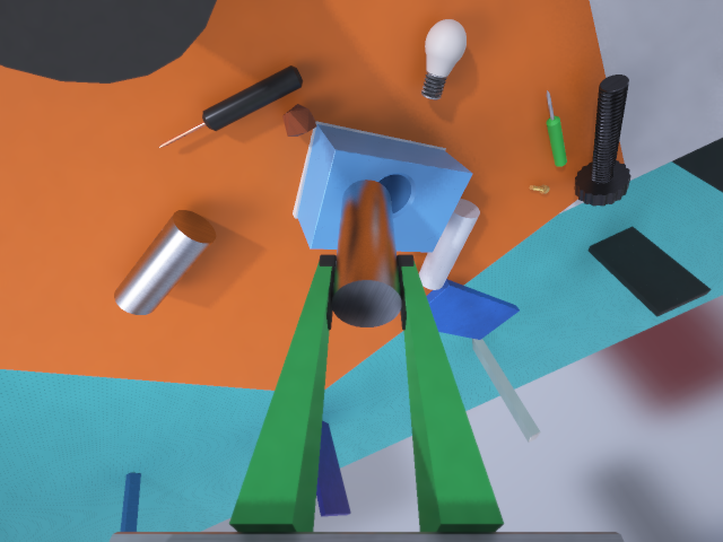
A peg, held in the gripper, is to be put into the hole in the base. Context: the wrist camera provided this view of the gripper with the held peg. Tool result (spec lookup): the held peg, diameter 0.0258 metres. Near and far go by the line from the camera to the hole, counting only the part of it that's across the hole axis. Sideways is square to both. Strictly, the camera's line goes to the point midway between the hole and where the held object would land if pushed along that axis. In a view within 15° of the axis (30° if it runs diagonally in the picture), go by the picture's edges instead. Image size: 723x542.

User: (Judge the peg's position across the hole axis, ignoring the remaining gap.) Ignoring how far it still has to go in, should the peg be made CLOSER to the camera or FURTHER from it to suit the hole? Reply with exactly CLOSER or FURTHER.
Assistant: FURTHER

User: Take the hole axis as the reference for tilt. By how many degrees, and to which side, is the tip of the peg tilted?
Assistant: 16° to the right

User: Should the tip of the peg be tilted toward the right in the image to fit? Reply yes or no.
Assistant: no

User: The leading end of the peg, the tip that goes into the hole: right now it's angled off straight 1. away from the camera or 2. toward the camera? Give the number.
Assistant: 1

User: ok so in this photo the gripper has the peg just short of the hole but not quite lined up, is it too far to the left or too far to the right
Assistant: too far to the left

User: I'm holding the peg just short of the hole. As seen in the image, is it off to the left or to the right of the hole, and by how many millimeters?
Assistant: To the left, 13 mm

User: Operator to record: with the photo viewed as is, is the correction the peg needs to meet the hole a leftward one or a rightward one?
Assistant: Rightward
